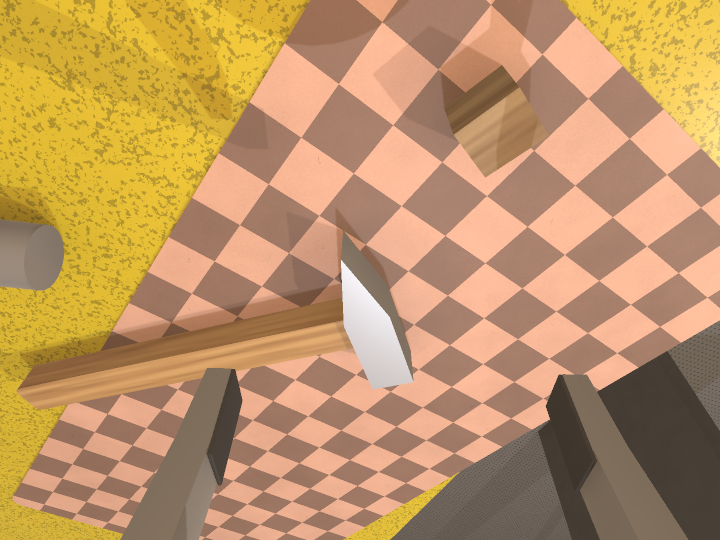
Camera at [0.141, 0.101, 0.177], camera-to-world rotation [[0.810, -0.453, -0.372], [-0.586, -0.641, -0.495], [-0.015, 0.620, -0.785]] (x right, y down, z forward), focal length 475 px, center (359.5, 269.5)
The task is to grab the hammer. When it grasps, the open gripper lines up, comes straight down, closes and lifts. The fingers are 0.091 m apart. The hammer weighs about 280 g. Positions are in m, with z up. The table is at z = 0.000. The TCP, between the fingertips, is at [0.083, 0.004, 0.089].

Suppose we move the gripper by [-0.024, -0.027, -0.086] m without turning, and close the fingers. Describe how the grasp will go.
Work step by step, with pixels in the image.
Open fingertips: [281, 287] and [470, 290]
Their height above the table: 0.004 m
Way in: clear.
The fingers overlap it by 0.018 m from their tips.
Width at the pads: 0.021 m
Once gripped, the pads press on it about 10° from head-on.
Weight: about 280 g
Center of mass: [347, 330], 0.023 m horizontally from the middle of where it's gripped
The pads can hold that.
Answer: It's held firmly, and lifts cleanly.

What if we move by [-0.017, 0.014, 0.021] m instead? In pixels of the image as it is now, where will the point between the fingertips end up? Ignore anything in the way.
[312, 449]

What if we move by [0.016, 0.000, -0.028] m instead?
[432, 299]

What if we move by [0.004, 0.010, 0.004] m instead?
[388, 374]
